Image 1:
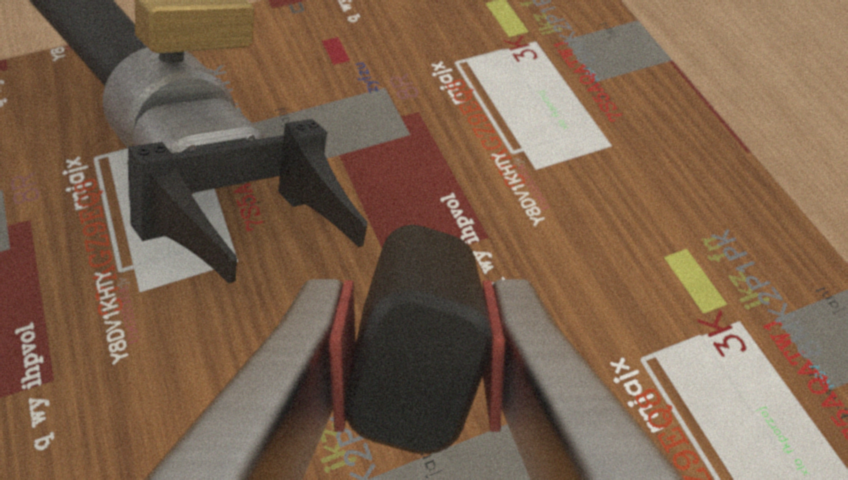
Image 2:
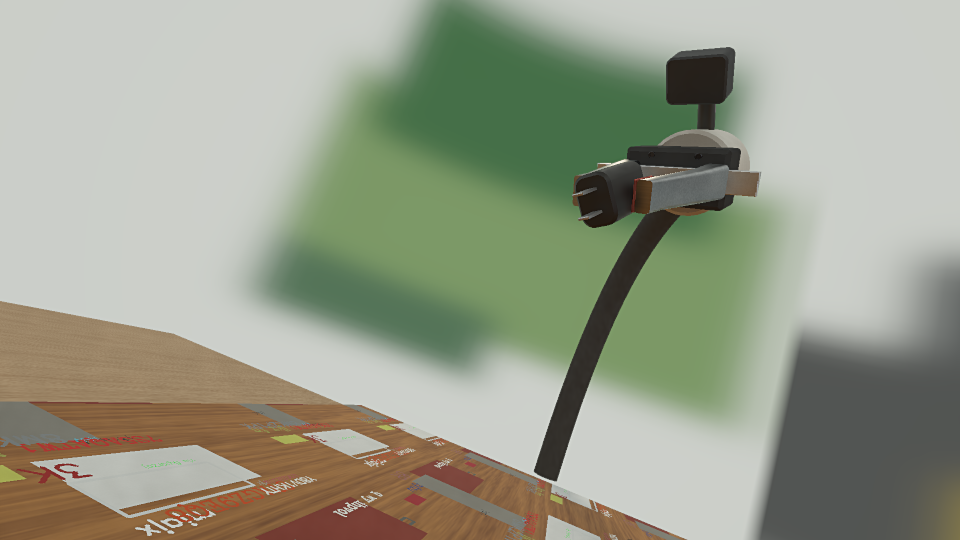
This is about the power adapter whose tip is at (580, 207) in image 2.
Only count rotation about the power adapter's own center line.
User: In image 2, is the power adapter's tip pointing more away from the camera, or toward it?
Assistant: Toward

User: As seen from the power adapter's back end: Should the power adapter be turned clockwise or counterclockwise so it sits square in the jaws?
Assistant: Counterclockwise
